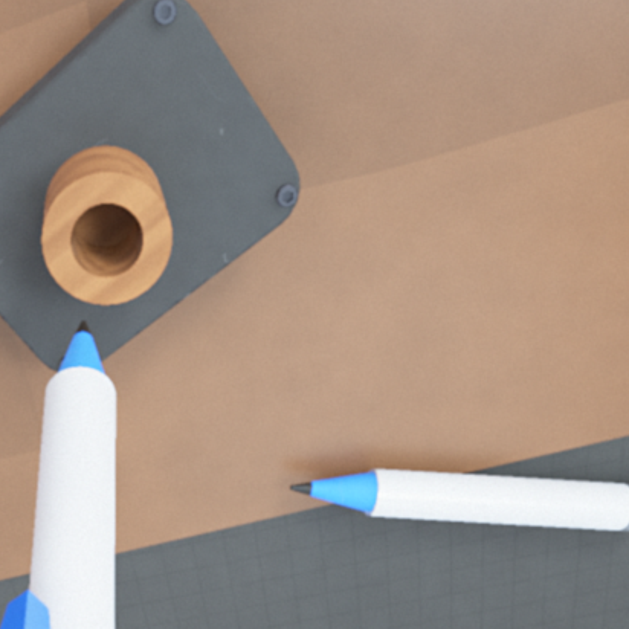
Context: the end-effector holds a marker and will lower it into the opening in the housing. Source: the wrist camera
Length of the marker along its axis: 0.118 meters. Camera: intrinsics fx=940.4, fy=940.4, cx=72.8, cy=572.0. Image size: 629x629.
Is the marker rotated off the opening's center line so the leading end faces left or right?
right
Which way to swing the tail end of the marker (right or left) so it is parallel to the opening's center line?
right
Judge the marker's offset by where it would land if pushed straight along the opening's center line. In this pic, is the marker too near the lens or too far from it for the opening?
Too far
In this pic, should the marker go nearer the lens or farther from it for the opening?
Nearer
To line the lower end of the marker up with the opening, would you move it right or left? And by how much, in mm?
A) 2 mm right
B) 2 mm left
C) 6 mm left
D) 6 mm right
D
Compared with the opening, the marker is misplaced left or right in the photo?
Left
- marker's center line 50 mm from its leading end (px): (76,476)
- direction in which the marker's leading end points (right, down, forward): [0.03, -0.76, 0.64]
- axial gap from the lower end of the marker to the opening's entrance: 8 mm
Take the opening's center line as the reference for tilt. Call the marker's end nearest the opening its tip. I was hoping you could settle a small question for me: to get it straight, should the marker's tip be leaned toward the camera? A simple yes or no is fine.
No
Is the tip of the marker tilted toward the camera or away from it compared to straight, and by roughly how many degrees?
Toward the camera, 14°
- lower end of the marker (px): (83,323)
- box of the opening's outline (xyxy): [70, 202, 143, 277]
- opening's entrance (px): (107,241)
